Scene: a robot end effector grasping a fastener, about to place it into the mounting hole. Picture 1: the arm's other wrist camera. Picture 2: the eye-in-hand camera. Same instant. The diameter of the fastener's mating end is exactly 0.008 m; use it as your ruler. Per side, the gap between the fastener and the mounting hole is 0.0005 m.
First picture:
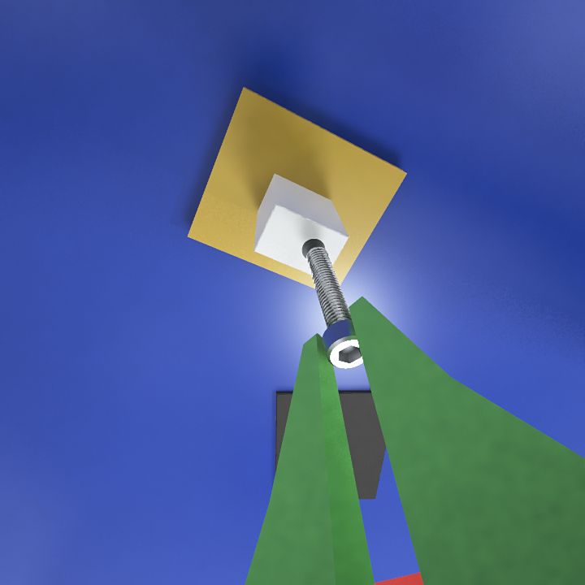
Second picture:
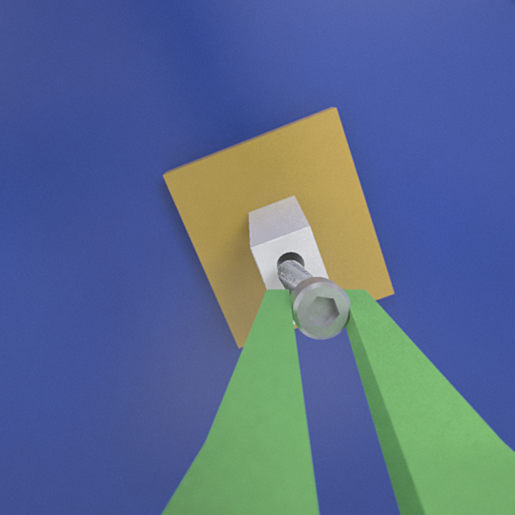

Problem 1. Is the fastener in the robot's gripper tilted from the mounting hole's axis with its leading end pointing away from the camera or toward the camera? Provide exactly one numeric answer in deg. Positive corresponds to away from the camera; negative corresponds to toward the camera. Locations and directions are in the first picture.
-10
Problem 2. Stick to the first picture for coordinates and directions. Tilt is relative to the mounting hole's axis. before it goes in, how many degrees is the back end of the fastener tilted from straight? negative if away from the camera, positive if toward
-10°
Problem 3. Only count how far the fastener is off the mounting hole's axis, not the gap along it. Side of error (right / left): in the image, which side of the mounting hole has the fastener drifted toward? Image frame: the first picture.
Right
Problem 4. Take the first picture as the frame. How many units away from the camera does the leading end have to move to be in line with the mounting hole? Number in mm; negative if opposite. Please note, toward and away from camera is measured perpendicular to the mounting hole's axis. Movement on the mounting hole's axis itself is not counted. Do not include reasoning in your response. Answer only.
0.4
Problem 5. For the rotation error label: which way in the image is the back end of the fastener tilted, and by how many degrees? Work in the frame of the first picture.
Right, 2°
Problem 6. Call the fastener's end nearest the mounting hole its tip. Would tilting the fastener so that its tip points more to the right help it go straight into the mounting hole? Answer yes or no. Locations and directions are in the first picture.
yes
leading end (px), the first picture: (316, 255)
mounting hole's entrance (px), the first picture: (313, 249)
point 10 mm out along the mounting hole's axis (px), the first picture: (316, 260)
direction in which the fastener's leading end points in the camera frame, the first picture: [-0.13, -0.61, 0.78]
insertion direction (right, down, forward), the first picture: [-0.05, -0.48, 0.88]
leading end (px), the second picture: (289, 272)
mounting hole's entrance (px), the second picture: (290, 265)
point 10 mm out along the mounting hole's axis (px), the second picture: (293, 276)
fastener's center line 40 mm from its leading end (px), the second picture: (314, 302)
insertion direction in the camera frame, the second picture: [-0.03, -0.31, 0.95]
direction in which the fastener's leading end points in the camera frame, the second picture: [-0.08, -0.14, 0.99]
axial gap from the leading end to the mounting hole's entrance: 6.7 mm
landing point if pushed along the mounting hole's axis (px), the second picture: (288, 265)
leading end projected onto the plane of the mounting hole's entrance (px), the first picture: (315, 248)
